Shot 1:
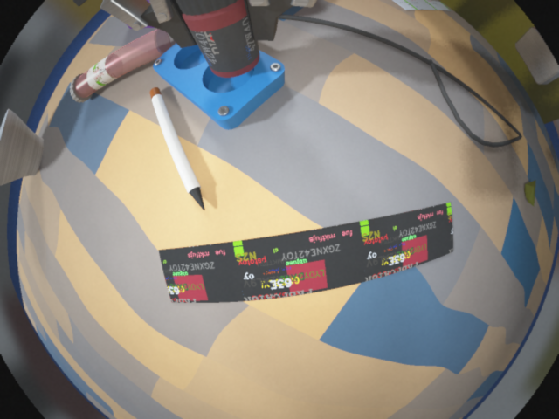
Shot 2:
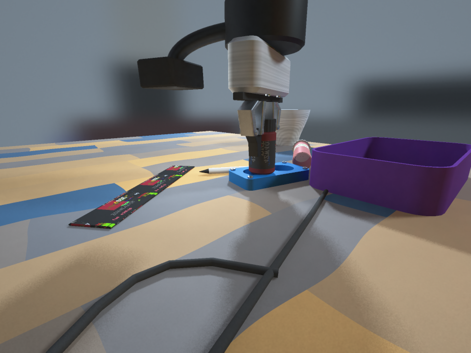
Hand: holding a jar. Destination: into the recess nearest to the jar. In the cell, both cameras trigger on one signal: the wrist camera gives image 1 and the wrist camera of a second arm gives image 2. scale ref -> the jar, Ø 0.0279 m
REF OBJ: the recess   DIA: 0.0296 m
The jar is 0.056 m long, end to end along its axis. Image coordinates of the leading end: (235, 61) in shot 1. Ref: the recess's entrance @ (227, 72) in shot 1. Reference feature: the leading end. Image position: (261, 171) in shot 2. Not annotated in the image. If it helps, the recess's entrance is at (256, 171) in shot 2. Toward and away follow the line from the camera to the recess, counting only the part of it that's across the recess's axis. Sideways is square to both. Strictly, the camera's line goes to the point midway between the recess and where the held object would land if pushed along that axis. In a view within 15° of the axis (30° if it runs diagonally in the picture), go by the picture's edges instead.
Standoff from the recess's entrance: 1.1 mm
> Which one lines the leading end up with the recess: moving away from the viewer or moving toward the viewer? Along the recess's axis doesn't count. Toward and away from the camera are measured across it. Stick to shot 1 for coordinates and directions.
Toward
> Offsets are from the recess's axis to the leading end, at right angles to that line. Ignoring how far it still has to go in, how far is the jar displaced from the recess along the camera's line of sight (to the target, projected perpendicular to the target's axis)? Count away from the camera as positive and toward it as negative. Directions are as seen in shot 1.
+4.9 mm
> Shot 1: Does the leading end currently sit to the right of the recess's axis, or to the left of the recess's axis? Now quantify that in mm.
Right, 6.1 mm
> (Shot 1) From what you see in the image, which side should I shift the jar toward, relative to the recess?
The left
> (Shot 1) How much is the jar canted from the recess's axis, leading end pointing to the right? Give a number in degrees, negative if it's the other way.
0
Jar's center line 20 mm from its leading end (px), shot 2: (262, 153)
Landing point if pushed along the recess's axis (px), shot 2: (261, 172)
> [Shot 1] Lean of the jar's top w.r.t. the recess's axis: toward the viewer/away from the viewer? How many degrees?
0 deg
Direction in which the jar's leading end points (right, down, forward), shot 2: [0.00, 0.96, 0.27]
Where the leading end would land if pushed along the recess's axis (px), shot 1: (235, 62)
